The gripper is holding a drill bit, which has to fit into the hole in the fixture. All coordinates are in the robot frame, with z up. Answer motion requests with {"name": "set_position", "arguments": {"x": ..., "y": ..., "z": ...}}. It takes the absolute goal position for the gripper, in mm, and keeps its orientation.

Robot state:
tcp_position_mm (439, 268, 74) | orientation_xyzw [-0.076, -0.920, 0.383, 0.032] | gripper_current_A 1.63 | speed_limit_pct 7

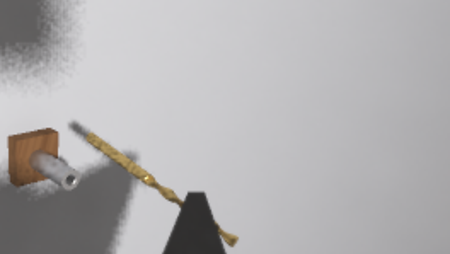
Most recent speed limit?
7%
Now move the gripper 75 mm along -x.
{"name": "set_position", "arguments": {"x": 364, "y": 268, "z": 74}}
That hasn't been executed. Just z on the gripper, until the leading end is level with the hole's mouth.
{"name": "set_position", "arguments": {"x": 439, "y": 268, "z": 68}}
